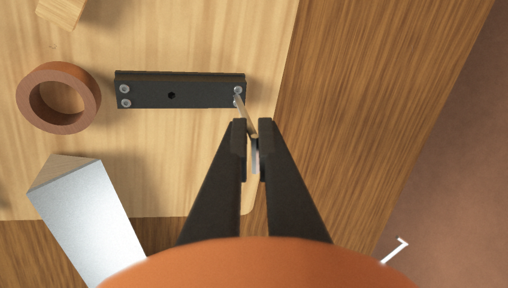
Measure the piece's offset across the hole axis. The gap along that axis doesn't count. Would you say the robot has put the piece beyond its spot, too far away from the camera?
Yes
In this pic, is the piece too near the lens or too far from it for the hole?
Too far
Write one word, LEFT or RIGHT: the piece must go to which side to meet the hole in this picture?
LEFT
